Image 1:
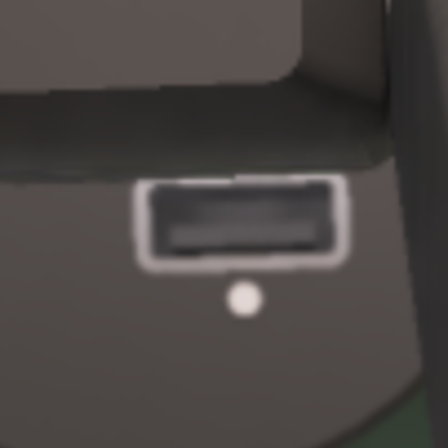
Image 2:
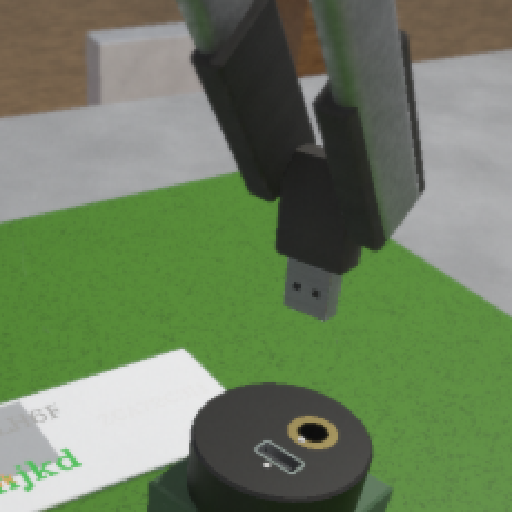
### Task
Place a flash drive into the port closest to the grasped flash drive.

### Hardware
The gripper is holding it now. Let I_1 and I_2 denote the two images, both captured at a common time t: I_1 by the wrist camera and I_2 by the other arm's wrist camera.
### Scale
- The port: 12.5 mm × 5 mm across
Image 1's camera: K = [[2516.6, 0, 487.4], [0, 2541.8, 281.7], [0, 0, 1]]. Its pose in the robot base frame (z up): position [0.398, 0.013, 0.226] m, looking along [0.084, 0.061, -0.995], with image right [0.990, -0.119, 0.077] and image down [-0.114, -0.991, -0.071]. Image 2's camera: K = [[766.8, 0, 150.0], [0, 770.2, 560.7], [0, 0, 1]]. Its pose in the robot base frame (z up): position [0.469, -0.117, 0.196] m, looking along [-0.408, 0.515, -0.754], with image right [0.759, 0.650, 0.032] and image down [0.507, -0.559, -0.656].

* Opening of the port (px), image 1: [242, 219]
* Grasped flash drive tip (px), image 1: [220, 133]
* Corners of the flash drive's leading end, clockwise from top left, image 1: [97, 92], [340, 82], [343, 174], [100, 184]
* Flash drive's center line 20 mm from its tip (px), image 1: [163, 71]
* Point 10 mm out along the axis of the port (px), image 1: [238, 204]
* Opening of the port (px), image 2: [279, 456]
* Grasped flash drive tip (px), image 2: [309, 310]
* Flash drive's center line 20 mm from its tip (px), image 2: [320, 221]
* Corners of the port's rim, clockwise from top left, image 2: [255, 449], [267, 441], [303, 464], [291, 472]
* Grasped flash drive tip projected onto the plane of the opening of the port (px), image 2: [278, 456]
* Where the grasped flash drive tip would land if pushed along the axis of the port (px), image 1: [239, 219]

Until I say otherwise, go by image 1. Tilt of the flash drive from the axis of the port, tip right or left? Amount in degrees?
5.1° right

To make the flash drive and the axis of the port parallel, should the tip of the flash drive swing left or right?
Left

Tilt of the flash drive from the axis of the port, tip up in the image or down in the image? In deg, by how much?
0.2° up

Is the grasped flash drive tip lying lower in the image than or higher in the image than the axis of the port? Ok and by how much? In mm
0.0 mm

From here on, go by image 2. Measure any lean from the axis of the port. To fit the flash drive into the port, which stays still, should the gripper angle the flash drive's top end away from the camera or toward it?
Angle the top end 2.7 degrees toward the camera.

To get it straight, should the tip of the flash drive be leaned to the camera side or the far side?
Lean it 2.7° to the far side.

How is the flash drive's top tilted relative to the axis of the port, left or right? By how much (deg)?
4.3° left

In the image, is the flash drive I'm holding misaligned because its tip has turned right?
Yes
